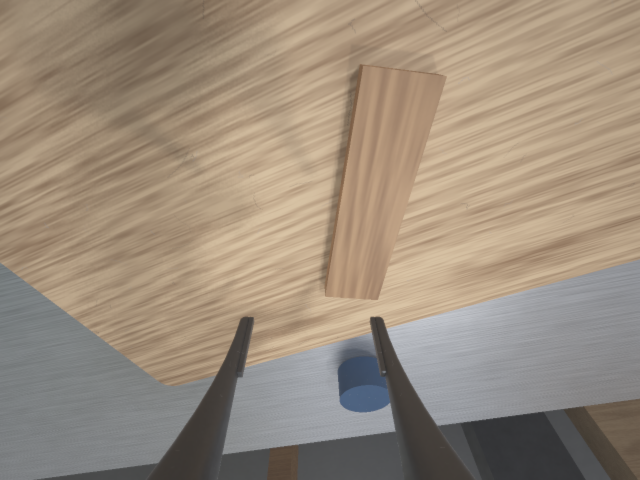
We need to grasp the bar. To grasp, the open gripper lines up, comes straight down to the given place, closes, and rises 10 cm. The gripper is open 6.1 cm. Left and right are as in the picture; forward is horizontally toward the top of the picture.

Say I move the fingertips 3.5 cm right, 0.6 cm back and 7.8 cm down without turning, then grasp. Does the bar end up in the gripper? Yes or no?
Yes
